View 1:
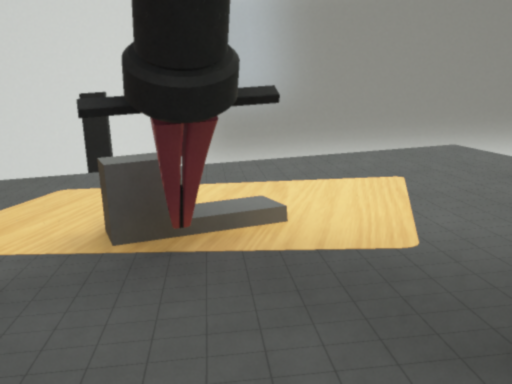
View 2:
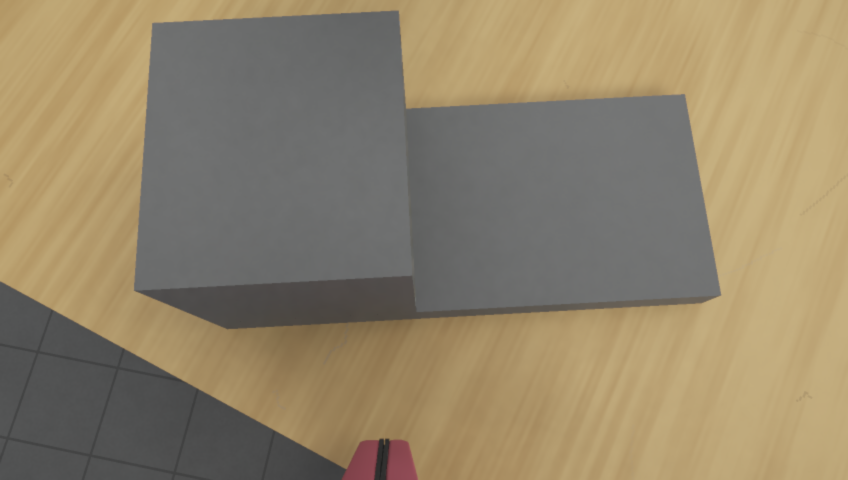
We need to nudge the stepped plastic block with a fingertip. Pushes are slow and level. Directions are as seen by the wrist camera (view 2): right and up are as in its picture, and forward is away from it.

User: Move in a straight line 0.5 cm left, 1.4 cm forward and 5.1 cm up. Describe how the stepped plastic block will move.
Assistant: It slides along with almost no turn.
